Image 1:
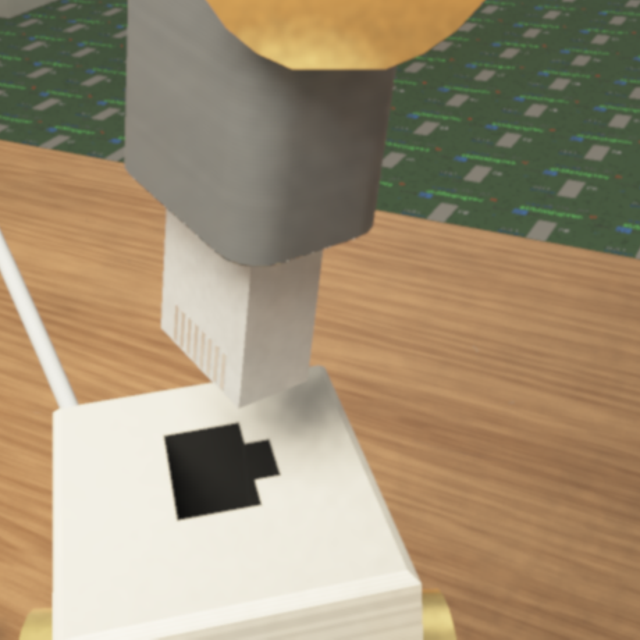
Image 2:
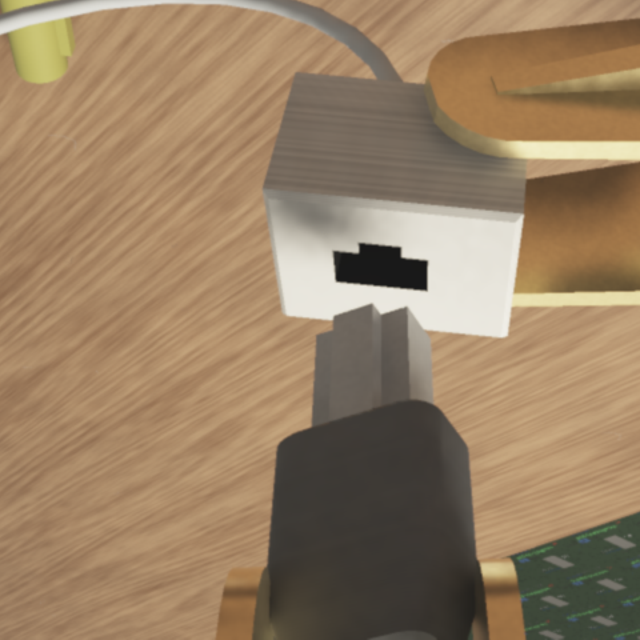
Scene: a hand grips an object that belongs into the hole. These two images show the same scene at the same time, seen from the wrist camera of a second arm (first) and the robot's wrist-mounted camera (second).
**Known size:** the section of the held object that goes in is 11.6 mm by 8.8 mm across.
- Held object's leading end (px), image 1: [232, 356]
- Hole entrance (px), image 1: [210, 468]
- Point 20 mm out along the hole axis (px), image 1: [186, 257]
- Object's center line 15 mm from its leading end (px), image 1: [245, 197]
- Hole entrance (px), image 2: [380, 271]
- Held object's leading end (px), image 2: [373, 335]
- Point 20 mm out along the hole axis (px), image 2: [355, 415]
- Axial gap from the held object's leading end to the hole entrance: 11.0 mm
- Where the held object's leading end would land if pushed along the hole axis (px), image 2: [386, 259]
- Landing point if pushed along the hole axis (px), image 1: [243, 468]

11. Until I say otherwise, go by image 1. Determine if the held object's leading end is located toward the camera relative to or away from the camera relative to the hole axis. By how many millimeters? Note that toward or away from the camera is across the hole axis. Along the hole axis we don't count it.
0.6 mm toward

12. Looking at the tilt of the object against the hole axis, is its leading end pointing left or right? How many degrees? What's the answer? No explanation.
8° left

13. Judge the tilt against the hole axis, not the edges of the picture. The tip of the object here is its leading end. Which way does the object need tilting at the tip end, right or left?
Right

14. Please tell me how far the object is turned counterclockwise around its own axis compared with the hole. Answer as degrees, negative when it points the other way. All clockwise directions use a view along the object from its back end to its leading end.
25

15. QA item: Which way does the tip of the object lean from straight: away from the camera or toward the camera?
The tip leans 8° away from the camera.

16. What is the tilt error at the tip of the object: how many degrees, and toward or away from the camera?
8° away from the camera
